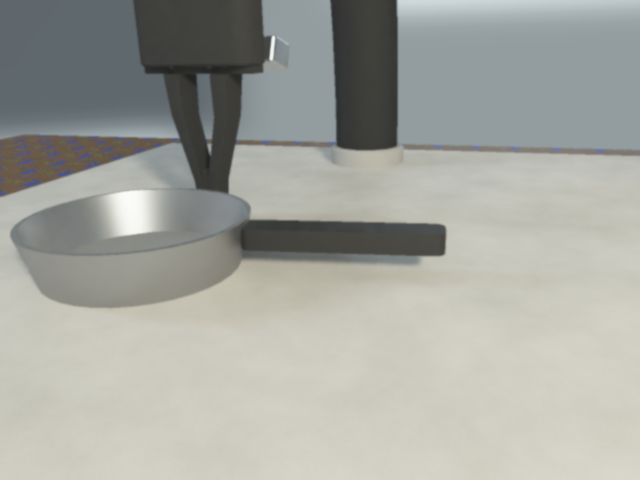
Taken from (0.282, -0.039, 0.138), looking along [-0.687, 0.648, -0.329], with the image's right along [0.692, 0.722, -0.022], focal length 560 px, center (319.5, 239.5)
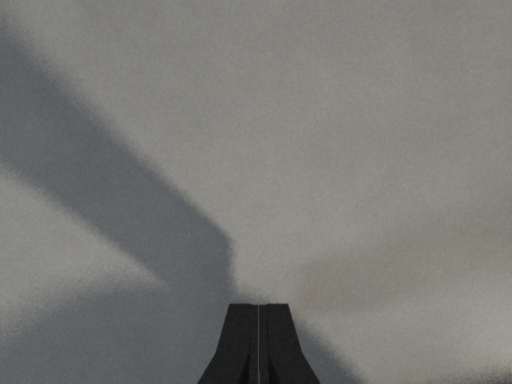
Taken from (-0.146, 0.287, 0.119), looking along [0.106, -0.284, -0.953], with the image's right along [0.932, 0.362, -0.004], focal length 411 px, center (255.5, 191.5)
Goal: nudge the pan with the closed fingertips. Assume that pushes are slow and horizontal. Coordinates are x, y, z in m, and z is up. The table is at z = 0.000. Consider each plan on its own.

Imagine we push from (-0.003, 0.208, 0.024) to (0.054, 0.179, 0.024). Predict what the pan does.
It slides, and turns clockwise by about 15° (seen from above).

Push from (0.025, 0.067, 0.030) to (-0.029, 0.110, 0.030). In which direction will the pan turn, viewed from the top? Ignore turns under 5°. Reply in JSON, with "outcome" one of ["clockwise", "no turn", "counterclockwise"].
{"outcome": "no turn"}

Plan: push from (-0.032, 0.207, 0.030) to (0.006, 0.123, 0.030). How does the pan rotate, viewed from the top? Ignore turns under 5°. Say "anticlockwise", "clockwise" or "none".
clockwise

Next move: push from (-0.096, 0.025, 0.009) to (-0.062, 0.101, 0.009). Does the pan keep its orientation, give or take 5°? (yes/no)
yes

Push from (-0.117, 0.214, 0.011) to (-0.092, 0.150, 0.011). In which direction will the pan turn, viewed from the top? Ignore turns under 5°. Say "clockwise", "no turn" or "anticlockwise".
anticlockwise

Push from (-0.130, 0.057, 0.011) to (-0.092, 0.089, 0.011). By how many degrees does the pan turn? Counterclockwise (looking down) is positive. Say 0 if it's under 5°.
0
